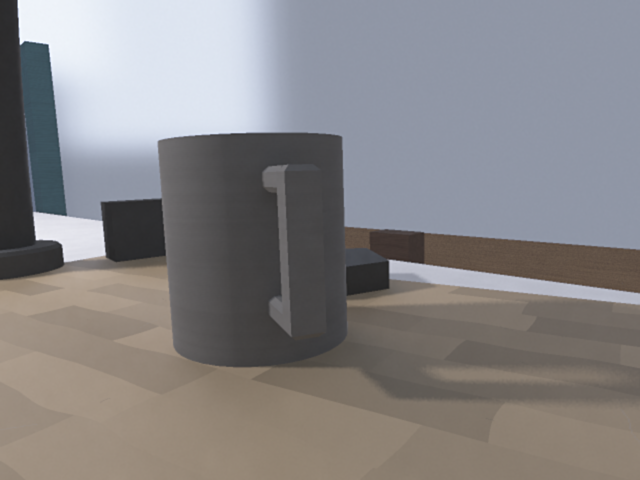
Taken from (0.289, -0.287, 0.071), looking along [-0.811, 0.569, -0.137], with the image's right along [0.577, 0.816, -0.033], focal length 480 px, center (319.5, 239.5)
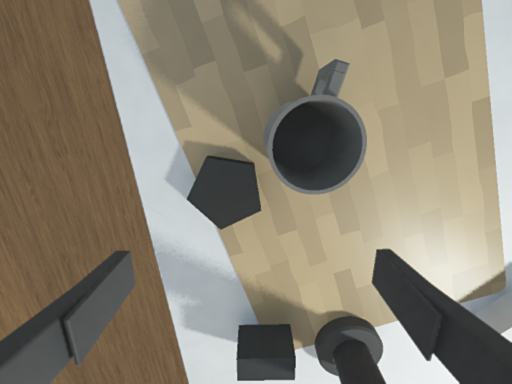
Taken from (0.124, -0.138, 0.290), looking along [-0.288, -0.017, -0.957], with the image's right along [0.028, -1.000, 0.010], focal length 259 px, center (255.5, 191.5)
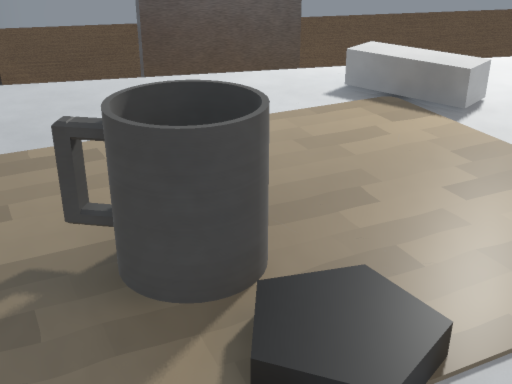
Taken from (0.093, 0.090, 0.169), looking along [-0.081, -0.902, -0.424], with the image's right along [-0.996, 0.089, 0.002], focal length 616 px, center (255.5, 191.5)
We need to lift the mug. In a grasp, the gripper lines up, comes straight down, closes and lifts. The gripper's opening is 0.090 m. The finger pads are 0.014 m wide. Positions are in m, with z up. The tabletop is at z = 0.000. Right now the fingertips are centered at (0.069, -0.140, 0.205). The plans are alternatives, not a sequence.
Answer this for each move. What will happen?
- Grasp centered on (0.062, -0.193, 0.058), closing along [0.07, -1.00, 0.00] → It slips out as the fingers close.
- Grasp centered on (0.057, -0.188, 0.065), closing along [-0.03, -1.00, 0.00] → It slips out as the fingers close.
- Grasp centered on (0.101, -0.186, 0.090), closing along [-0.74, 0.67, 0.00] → The fingers miss it, and close on air.
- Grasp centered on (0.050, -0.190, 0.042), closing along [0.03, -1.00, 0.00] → The fingers miss it, and close on air.
